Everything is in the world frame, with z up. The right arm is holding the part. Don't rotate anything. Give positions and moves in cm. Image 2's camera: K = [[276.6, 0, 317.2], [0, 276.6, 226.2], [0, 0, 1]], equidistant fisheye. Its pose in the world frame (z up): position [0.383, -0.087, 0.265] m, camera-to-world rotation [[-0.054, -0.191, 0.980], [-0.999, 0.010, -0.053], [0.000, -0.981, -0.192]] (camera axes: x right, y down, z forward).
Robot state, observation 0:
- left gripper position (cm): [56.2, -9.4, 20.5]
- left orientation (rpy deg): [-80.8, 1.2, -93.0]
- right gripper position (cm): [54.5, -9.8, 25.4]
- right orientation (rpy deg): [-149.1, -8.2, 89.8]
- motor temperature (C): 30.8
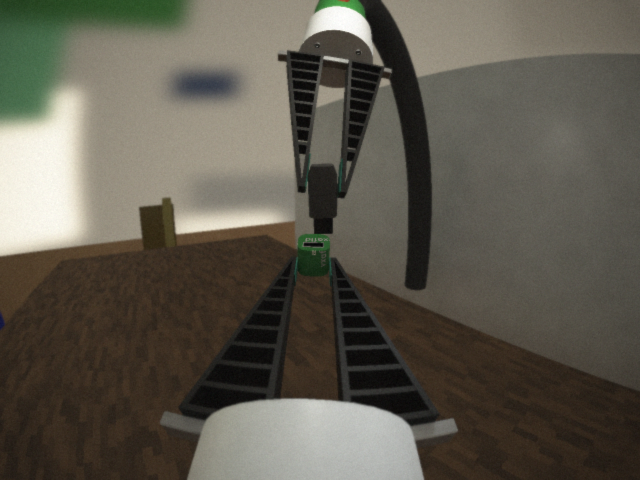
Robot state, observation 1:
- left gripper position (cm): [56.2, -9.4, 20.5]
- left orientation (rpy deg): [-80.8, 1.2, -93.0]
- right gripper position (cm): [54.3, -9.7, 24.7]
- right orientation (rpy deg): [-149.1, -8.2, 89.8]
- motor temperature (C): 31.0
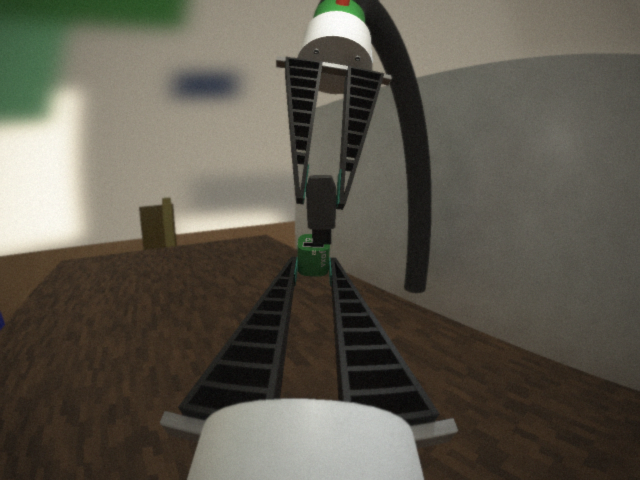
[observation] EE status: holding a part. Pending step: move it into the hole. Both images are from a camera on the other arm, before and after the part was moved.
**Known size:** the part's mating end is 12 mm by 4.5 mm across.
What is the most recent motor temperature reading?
31.0 C
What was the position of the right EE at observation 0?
[54.5, -9.8, 25.4]
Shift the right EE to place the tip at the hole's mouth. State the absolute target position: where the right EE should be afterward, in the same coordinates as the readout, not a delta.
[54.2, -9.2, 24.6]
